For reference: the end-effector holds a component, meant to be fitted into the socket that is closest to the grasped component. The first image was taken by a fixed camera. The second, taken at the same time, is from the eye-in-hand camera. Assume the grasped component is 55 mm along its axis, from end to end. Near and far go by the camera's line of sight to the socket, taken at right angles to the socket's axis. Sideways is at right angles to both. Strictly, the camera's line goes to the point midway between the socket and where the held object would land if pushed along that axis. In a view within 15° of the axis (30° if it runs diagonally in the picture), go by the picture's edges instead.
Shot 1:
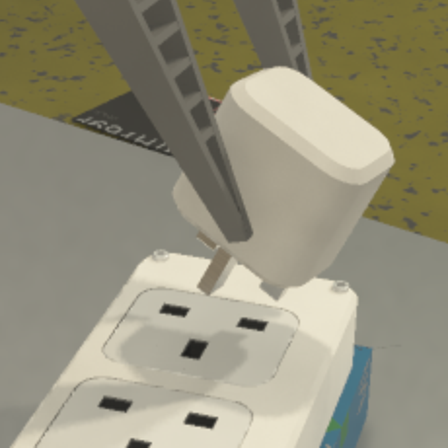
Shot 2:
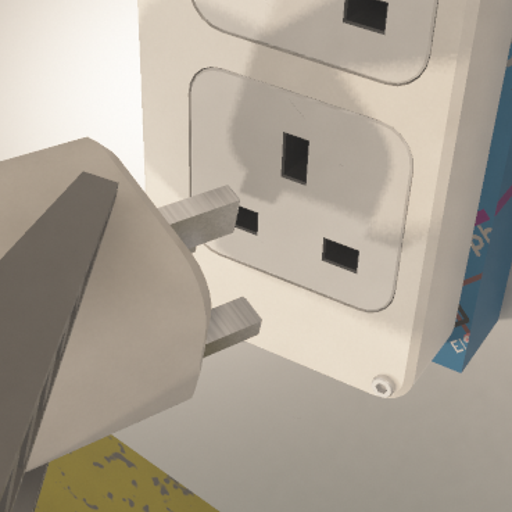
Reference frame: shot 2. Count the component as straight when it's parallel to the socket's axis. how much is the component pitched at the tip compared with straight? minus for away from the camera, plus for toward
+16°
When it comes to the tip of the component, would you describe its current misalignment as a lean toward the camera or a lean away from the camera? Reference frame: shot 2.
Toward
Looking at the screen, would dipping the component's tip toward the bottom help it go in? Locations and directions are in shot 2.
No
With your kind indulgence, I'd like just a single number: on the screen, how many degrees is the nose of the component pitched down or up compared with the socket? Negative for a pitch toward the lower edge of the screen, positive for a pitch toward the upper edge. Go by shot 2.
-18°
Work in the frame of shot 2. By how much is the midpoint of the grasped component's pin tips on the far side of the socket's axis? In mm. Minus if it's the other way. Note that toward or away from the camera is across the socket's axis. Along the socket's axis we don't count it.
4.1
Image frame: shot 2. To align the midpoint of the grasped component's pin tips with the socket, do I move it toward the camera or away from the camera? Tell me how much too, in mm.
toward, 4.1 mm
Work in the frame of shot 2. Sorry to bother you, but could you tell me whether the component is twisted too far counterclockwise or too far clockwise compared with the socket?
Clockwise
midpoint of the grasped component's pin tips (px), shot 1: [222, 278]
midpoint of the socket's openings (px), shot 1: [203, 334]
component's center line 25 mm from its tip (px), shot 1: [265, 205]
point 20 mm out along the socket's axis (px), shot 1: [206, 267]
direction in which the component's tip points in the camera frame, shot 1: [-0.47, 0.83, 0.30]
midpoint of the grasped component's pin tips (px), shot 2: [227, 237]
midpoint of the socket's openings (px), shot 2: [292, 194]
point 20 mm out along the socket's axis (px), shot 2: [234, 245]
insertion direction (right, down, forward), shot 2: [0.46, -0.54, 0.70]
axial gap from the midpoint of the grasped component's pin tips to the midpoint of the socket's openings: 16.2 mm
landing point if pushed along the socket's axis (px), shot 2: [274, 197]
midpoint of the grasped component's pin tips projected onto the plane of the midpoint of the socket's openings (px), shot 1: [219, 333]
